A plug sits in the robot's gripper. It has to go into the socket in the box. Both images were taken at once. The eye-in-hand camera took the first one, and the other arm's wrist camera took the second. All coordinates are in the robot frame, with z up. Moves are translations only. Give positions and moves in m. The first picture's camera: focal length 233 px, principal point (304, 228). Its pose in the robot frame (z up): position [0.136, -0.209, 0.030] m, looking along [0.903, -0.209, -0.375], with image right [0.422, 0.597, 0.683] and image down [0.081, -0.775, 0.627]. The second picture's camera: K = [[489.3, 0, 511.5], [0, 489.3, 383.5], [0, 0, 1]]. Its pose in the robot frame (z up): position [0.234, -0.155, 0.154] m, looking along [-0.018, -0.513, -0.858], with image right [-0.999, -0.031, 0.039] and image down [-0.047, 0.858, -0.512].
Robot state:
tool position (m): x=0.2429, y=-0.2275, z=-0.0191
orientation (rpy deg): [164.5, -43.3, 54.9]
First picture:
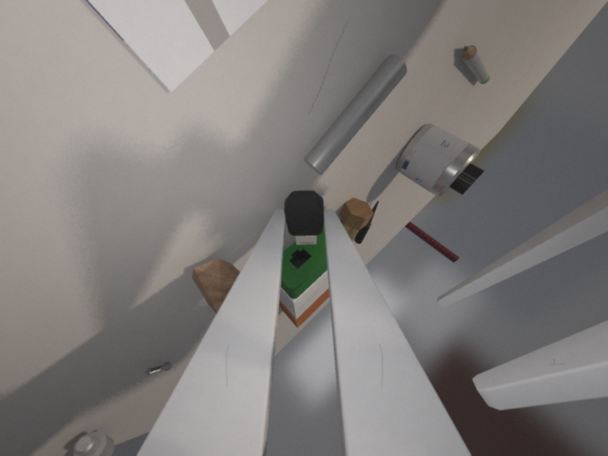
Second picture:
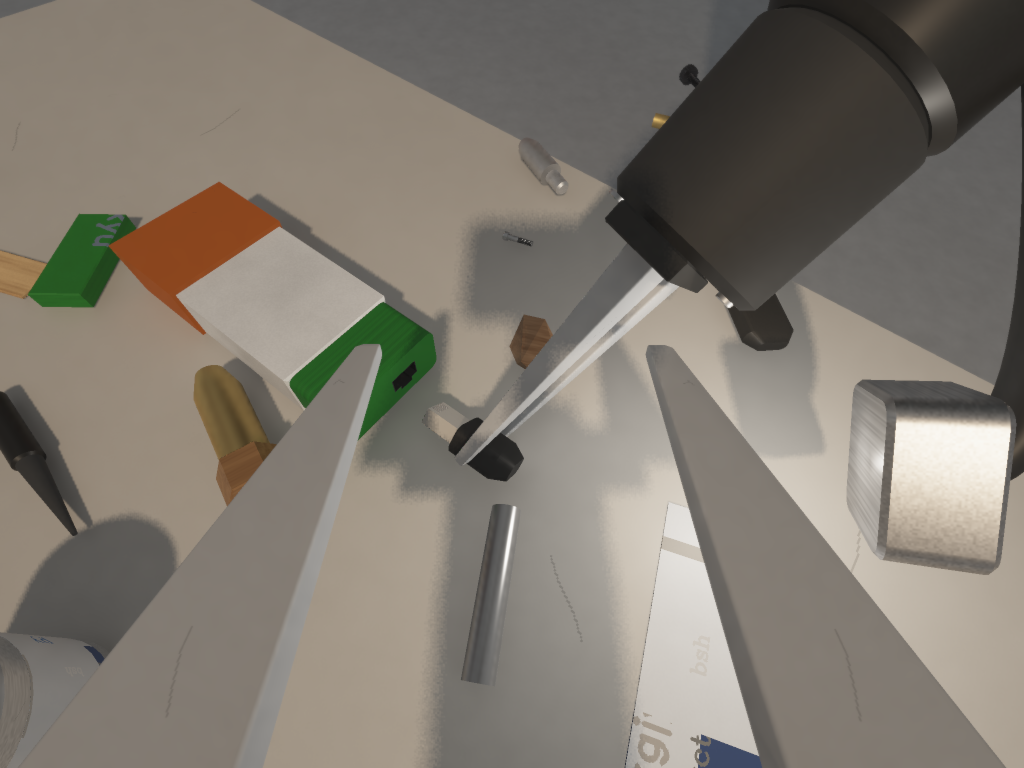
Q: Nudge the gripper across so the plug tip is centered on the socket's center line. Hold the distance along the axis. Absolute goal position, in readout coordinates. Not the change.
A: x=0.2399, y=-0.2317, z=-0.0192
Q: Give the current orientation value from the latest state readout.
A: [164.5, -43.3, 54.9]
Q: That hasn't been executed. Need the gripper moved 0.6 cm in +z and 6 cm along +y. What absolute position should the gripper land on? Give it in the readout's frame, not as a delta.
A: x=0.2429, y=-0.1675, z=-0.0131
